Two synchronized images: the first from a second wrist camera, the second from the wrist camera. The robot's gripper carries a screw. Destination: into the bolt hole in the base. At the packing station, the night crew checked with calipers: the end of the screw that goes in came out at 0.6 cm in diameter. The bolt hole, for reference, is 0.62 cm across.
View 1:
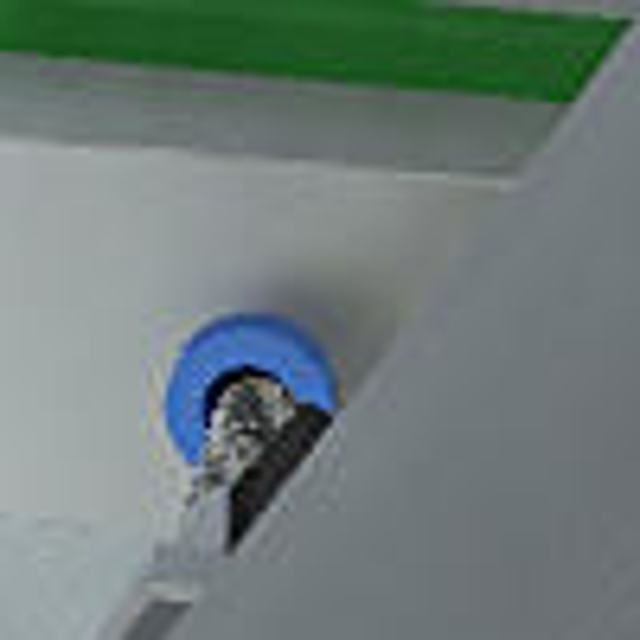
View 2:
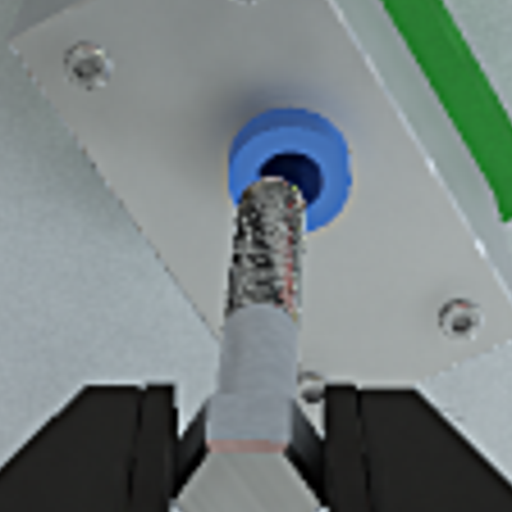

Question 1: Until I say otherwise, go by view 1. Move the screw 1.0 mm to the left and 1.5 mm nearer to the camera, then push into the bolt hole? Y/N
No. That move goes the wrong way. Swing the screw's tail end 2° further from the camera, pivoting on its tip. Move the screw 1.0 mm to the left and 1.5 mm further from the camera. Then slide it straight in.
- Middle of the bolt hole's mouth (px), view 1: (247, 410)
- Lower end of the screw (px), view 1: (259, 421)
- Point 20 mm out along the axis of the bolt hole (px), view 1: (212, 520)
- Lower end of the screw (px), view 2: (271, 205)
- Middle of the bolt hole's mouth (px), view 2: (289, 182)
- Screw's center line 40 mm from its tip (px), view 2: (248, 486)
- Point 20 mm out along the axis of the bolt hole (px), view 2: (294, 295)
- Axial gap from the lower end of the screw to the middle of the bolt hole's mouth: 5.5 mm
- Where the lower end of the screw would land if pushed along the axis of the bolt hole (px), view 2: (270, 177)
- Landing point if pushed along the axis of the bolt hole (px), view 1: (267, 394)
